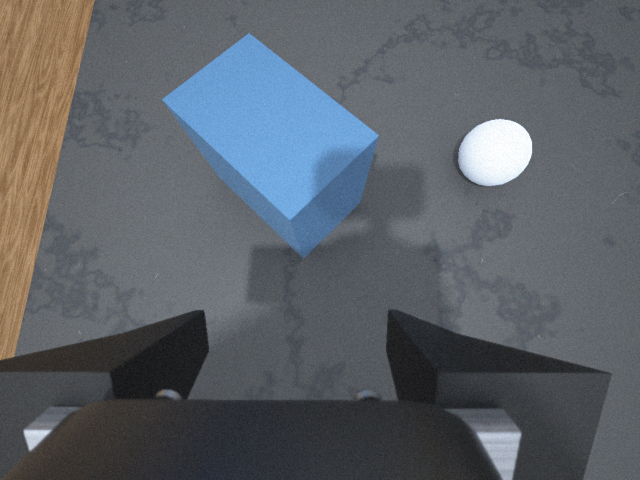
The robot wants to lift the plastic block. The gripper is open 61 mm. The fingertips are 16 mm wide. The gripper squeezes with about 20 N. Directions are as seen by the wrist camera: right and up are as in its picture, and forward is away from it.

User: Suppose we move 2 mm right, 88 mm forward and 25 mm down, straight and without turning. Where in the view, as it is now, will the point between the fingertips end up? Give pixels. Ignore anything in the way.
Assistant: [310, 326]

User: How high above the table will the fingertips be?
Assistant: 19 mm

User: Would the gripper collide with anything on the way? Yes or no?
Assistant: No
